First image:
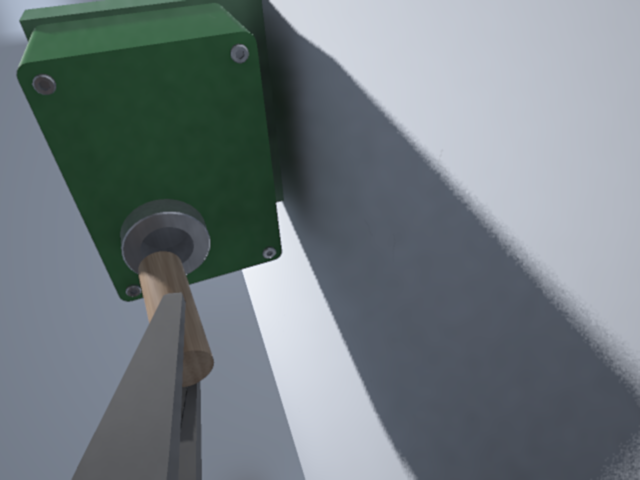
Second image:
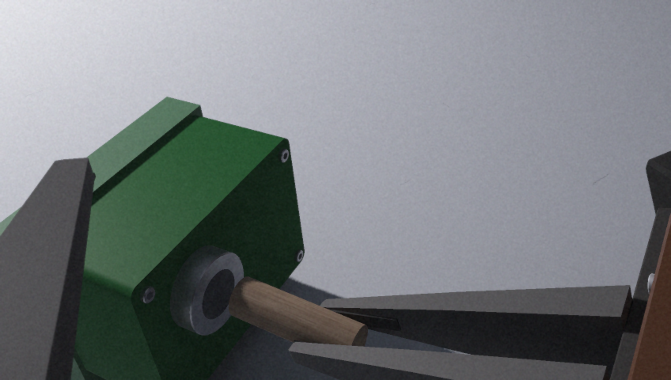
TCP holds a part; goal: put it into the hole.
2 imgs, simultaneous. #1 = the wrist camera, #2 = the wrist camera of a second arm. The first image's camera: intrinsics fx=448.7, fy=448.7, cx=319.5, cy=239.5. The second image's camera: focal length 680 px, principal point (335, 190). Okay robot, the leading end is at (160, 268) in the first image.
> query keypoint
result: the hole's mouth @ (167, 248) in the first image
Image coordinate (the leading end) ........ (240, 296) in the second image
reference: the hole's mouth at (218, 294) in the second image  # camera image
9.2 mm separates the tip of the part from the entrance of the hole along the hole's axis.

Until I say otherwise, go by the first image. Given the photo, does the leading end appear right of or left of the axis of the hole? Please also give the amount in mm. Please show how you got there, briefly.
Leading end at (160, 268), hole at (167, 248)
Gap along the axis ≈ 9.2 mm
Pushed straight in, it lands at (157, 250)
Its miss has a component of 10.5 px left
Scale that way ≈ 3.25 px/mm
Offset = 10.5 / 3.25 = 3.2 mm
Answer: 3.2 mm left

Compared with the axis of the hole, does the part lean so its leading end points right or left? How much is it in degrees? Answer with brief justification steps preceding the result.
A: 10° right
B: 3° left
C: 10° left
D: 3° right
Leading end at (160, 268)
30 mm back along its center line: (179, 337)
If it were straight, that would be at (173, 339)
The difference has a component of 6.7 px right
At about 4.06 px/mm, that's 6.7 / 4.06 = 1.7 mm
Its tail end leans asin(1.7 / 30) = 3° that way, so its leading end points left
Answer: B
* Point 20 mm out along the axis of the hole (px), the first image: (175, 288)
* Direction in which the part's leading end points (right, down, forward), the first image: [-0.42, -0.56, 0.72]
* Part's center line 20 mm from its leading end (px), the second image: (296, 319)
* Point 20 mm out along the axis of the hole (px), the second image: (271, 314)
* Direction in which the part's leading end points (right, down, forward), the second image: [-0.88, -0.29, 0.38]
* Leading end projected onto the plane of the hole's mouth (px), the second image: (217, 287)

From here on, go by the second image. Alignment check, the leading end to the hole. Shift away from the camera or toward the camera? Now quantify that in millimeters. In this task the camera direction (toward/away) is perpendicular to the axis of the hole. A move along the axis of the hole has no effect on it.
2.7 mm away

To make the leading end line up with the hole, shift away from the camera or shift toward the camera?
Away
